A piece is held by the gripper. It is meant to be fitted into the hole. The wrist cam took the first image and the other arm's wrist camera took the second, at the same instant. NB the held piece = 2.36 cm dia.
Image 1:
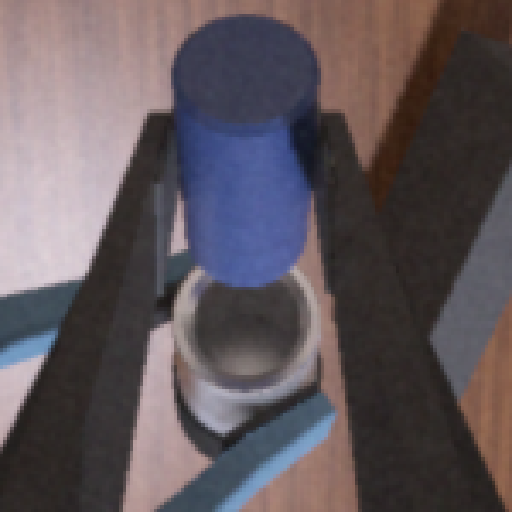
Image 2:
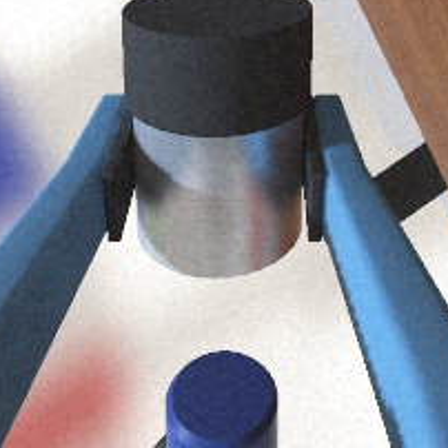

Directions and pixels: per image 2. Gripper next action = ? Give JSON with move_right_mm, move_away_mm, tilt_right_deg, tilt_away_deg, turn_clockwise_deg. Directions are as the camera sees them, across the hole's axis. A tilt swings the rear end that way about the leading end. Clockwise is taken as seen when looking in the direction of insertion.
{"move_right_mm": 0.1, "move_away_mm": 0.0, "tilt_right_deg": 0, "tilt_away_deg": 0, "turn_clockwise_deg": 0}
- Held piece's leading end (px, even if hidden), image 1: (246, 231)
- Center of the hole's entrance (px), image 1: (246, 316)
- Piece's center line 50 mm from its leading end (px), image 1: (245, 79)
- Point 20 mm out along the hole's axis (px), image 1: (246, 275)
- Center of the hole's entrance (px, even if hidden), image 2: (220, 221)
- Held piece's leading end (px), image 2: (221, 392)
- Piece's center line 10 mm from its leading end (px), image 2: (222, 433)
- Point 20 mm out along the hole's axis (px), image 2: (221, 311)
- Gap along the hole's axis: 38.9 mm
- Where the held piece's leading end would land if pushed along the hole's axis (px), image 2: (220, 221)
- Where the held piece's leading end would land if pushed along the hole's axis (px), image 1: (246, 317)
